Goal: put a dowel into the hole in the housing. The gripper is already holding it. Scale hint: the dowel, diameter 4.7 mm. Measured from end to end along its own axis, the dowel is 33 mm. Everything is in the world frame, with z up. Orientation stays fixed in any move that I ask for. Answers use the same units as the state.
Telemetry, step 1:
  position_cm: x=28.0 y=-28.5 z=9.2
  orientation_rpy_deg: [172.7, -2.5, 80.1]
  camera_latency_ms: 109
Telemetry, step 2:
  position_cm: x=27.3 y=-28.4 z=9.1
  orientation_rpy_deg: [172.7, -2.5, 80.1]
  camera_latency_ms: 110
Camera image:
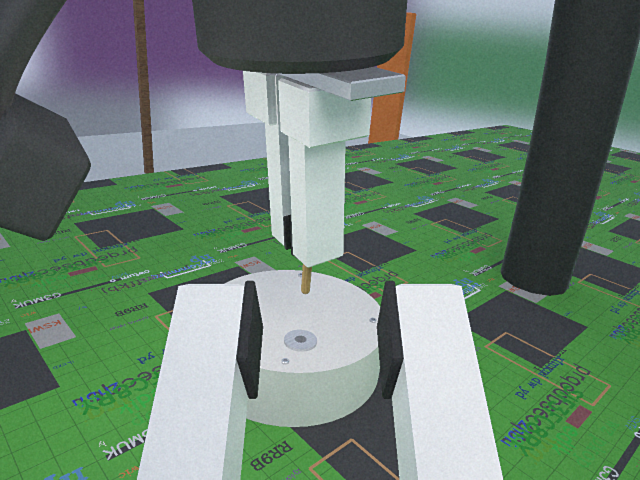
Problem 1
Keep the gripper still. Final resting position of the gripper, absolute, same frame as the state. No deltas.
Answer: x=27.3 y=-28.4 z=9.1
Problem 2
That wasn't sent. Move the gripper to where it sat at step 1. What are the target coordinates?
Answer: x=28.0 y=-28.5 z=9.2
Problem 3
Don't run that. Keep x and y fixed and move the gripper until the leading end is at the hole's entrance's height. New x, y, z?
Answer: x=27.3 y=-28.4 z=6.3
